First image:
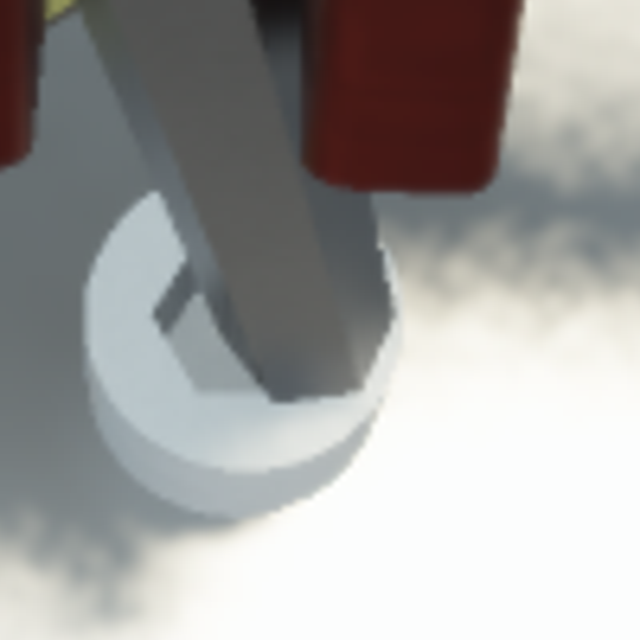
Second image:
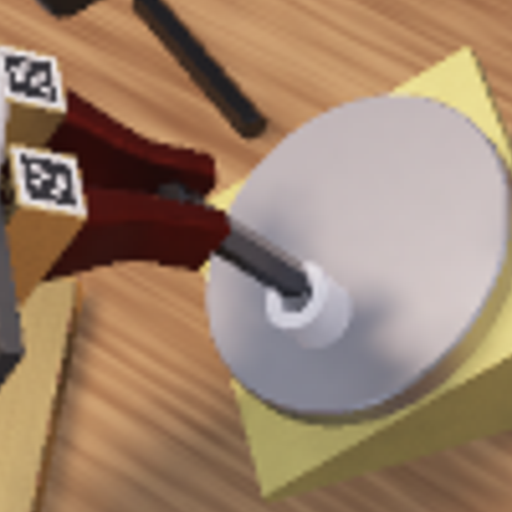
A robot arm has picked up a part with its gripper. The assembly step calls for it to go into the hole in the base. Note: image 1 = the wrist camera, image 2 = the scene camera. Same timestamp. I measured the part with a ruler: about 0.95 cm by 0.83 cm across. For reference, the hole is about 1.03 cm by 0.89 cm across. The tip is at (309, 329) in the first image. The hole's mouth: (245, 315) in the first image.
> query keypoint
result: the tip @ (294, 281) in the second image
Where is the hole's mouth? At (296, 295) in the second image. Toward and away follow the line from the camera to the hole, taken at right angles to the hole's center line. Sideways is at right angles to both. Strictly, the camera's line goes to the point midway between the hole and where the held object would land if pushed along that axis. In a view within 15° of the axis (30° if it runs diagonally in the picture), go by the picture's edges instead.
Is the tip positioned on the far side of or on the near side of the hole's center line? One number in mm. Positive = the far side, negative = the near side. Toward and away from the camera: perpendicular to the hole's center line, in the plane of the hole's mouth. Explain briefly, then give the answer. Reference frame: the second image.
The second image: tip at (294, 281), hole at (296, 295)
The first image: tip at (309, 329), hole at (245, 315)
Let g be the gap along the axis, d the offset away from the second image's camera, and s the offset downward in the second image
s ≈ -2.4 mm
In the second image it looks 2.6 mm out along the axis: 0.65 g + 0.76 d = 2.6
In the first image it looks 3.6 mm across the axis (right is positive): 0.83 d - 0.56 s = 3.6
Solving: g = 0.8 mm, d = 2.7 mm
Answer: 2.7
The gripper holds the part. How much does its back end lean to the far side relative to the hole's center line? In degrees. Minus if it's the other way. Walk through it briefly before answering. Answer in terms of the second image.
If it were straight, the part would be seen about 41° from end-on
It's seen about 33° from end-on
Its back end leans 41 - 33 = 8° to the near side, so its tip points to the far side
Answer: -8
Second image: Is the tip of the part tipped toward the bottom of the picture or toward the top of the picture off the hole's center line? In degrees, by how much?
Up, 4°
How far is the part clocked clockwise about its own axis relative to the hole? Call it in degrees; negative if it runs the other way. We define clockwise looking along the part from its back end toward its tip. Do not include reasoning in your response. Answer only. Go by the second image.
-7
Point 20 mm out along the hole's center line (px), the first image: (262, 203)
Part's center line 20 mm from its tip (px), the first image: (272, 214)
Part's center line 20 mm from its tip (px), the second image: (256, 256)
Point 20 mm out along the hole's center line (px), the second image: (255, 260)
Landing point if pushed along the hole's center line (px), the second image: (296, 282)
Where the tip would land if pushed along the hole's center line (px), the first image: (308, 332)
